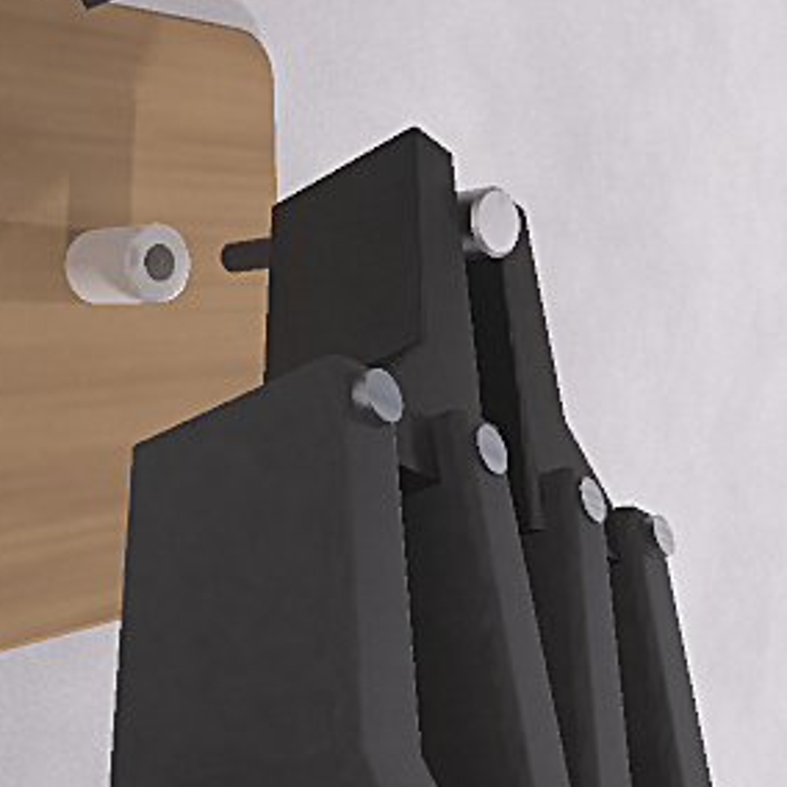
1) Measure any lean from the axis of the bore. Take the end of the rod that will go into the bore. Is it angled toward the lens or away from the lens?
Away from the lens
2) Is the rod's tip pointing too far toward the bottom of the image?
Yes
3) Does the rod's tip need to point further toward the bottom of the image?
No
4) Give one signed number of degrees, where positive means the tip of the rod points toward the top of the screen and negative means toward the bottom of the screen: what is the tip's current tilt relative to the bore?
-2.3
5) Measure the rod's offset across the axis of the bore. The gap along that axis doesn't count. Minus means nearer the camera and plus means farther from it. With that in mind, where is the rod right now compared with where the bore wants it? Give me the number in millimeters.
+6.6 mm
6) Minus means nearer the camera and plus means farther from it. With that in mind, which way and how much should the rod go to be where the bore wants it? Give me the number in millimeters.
-6.6 mm
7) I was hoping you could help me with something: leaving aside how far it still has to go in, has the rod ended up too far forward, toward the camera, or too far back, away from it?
back
